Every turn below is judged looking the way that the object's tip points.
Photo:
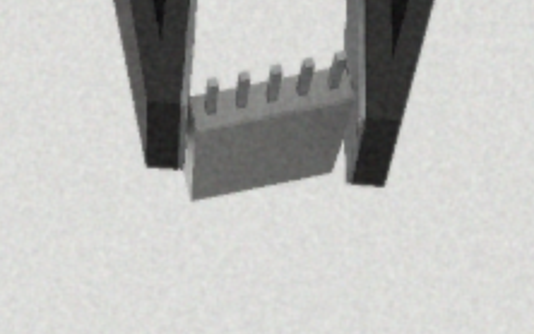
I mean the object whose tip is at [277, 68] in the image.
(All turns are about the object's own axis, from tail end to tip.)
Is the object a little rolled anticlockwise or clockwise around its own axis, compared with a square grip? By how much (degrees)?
17 degrees clockwise
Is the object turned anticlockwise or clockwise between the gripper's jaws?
Clockwise
